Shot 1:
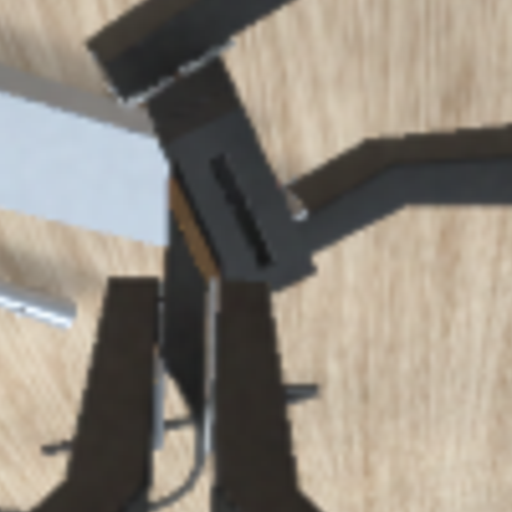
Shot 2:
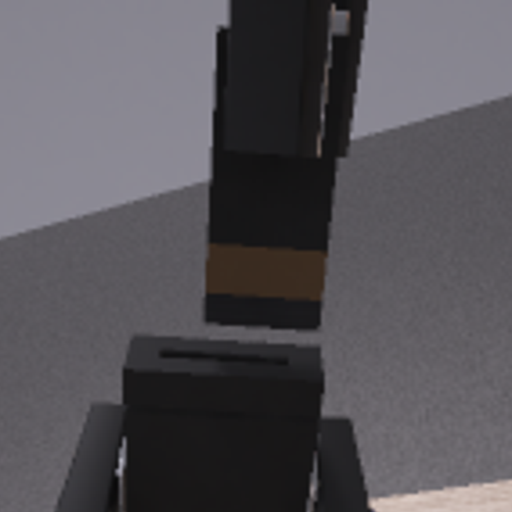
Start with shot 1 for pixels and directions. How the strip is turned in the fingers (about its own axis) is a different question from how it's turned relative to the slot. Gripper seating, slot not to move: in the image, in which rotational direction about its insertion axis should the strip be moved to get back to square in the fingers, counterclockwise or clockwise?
Clockwise
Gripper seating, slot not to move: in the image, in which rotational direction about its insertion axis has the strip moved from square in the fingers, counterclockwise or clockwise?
Counterclockwise
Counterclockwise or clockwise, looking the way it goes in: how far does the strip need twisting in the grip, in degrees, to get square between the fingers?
clockwise, 23 degrees
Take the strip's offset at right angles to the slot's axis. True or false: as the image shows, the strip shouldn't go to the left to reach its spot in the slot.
True
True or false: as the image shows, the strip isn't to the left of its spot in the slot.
False
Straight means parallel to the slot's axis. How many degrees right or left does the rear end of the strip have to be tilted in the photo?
12° right.
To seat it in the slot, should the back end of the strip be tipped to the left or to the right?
right
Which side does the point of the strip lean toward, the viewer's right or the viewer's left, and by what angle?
The viewer's right, 12°
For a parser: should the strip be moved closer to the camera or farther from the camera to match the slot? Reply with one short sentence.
It should be moved farther from the camera.
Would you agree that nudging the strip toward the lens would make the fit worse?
Yes
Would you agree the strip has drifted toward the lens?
Yes
